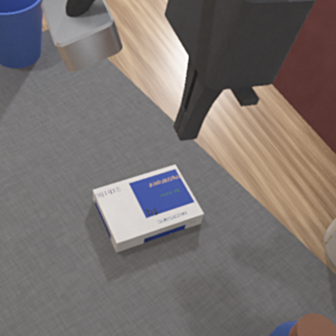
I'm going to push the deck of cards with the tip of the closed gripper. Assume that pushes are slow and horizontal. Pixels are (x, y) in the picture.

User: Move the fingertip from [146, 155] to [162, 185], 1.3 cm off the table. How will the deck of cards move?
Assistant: It slides, and turns clockwise by about 20° (seen from above).
